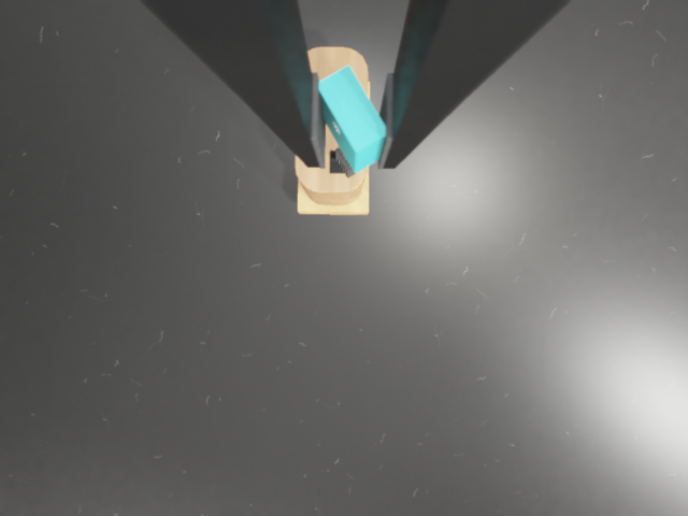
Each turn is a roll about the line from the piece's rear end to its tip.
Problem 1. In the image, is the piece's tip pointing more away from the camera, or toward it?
away
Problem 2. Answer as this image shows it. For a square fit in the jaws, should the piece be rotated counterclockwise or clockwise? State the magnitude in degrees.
30.8° clockwise
